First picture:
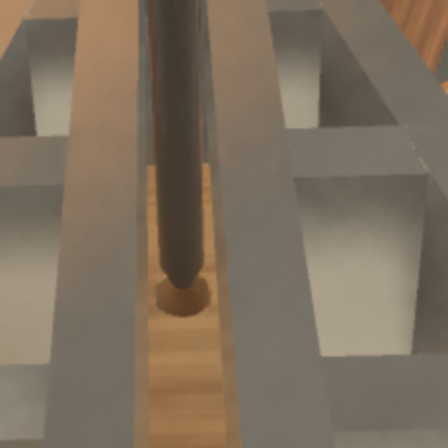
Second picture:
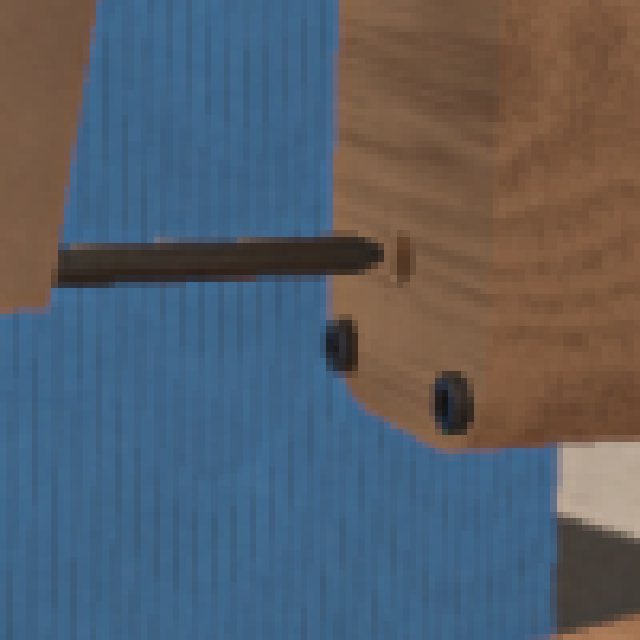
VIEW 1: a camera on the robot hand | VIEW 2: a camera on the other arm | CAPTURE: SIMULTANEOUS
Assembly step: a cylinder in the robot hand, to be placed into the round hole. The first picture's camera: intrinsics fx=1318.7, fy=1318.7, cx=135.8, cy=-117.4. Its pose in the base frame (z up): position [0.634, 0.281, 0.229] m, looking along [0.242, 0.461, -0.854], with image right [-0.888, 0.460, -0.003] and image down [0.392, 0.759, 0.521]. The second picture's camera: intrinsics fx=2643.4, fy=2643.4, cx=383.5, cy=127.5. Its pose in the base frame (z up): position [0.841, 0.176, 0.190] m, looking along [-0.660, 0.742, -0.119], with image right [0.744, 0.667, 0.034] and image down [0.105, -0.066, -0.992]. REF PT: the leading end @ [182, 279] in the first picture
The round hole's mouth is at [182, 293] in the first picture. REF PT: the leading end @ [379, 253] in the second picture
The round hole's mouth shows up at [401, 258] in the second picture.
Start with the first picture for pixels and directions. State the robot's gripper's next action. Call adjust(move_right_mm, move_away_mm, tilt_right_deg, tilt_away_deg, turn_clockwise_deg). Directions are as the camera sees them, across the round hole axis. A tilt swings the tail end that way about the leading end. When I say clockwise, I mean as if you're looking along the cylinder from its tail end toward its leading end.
adjust(0.0, 0.5, 0, 0, 0)
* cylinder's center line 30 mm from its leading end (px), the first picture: [172, 10]
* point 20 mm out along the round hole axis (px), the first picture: [176, 127]
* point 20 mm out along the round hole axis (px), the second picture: [207, 265]
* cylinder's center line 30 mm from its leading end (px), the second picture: [80, 266]
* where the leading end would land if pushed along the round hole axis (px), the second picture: [401, 252]
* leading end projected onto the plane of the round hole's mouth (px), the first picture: [182, 298]
